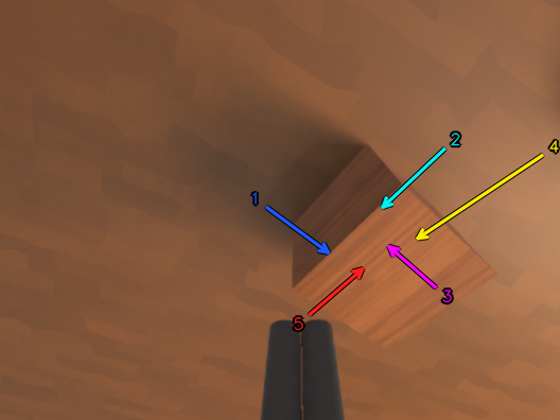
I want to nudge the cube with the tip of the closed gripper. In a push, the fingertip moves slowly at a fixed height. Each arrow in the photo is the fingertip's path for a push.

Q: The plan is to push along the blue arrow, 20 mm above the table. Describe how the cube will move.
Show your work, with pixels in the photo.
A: The push goes from [267, 207] to [328, 252].
In the photo, it goes mostly right.
The center of mass is at [376, 245]. Projected to the push's height, it's at [373, 236].
The push's line passes below the center of mass.
Pushing right, below the center of mass, turns it counterclockwise.
Answer: It slides, and turns counterclockwise by about 30° (seen from above).
